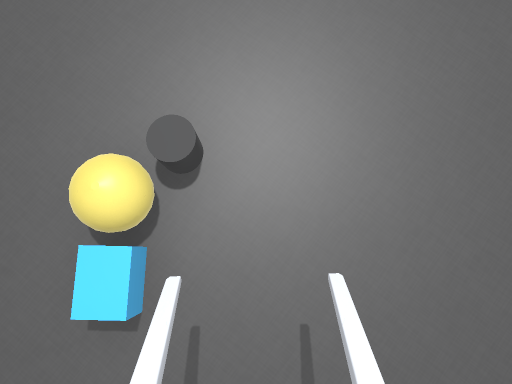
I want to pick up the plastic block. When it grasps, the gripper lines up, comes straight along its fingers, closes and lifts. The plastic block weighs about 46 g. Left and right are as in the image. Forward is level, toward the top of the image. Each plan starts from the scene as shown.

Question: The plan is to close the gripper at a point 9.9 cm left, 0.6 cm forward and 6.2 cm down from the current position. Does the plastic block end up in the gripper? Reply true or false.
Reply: false

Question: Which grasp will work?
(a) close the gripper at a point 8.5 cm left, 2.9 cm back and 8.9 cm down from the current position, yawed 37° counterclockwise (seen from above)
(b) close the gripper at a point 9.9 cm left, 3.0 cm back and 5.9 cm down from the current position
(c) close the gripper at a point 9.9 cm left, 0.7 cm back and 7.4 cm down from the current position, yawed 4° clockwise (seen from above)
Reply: (c)

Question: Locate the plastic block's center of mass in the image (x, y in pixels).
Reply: (111, 280)

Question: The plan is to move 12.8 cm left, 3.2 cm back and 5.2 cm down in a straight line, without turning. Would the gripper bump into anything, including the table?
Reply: No.

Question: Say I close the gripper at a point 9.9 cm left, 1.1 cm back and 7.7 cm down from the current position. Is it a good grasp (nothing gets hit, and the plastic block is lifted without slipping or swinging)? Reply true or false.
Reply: true

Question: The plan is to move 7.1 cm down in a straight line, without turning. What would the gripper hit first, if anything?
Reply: Nothing
